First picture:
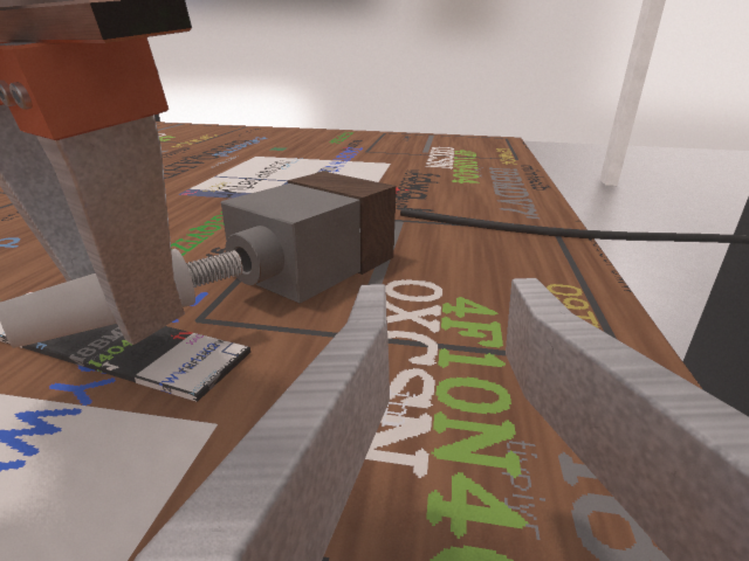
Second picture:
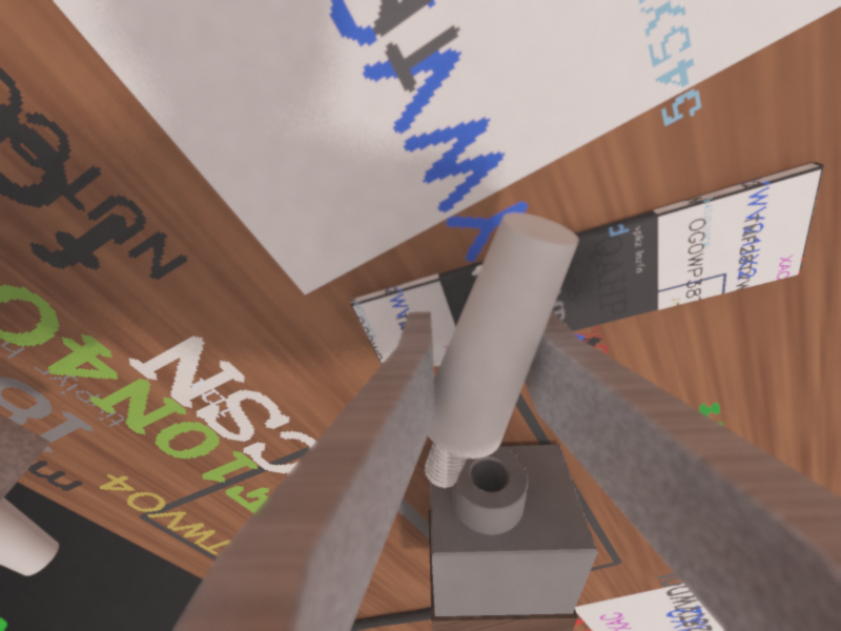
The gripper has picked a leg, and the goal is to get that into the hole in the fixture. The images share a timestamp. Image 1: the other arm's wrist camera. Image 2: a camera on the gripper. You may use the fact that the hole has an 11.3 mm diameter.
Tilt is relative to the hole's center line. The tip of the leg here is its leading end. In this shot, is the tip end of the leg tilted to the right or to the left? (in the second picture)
It's tilted to the left.
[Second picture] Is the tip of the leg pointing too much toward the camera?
Yes
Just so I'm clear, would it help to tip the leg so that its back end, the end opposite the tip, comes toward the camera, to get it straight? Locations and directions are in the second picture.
Yes
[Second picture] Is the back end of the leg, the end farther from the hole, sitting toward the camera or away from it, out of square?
Away from it
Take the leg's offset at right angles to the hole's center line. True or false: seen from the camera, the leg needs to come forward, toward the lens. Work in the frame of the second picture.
False
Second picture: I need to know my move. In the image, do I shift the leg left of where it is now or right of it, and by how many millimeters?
Right of it, 14.1 mm
